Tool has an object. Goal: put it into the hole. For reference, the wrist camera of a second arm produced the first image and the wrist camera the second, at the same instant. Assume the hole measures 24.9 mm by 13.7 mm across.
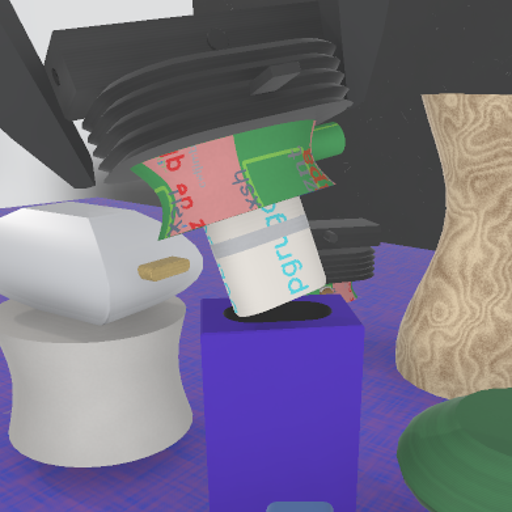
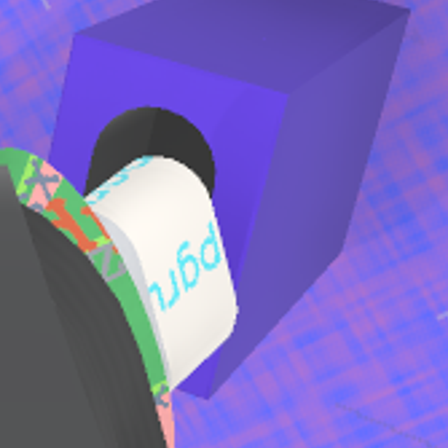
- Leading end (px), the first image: [283, 299]
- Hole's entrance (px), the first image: [278, 311]
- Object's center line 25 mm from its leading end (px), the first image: [244, 186]
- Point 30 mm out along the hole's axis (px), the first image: [277, 177]
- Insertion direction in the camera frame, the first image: [-0.04, 0.94, 0.33]
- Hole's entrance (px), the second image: [140, 220]
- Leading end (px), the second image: [182, 248]
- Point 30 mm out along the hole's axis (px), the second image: [26, 303]
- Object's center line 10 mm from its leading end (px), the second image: [127, 296]
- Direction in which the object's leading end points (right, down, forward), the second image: [0.64, -0.47, 0.61]
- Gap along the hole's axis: 5 mm
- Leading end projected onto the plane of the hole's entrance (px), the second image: [197, 236]
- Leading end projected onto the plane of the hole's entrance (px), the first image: [283, 320]
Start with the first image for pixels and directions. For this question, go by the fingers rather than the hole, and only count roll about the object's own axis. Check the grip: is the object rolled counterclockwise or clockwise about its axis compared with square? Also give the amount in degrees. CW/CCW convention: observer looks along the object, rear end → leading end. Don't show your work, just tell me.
22° counterclockwise
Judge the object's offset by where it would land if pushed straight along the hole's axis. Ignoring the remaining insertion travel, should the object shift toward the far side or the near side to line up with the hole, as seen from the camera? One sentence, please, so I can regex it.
It should shift toward the far side.
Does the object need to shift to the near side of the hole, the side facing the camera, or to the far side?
far
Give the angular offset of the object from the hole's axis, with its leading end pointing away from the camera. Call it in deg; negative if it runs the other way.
-9
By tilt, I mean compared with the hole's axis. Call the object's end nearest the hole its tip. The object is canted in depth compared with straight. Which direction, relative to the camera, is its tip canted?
Toward the camera
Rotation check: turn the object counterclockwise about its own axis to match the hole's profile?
No
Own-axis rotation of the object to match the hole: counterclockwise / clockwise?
Clockwise
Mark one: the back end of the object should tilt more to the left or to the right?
right
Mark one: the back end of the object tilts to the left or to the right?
left
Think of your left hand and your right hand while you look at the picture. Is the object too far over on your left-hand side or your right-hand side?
It's too far over on the right-hand side.
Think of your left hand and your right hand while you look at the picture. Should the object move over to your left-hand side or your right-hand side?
It should move over to the left-hand side.
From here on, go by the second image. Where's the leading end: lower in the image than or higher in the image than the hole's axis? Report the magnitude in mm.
1 mm lower
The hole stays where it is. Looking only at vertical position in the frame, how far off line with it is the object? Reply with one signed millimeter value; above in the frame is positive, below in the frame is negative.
-1 mm
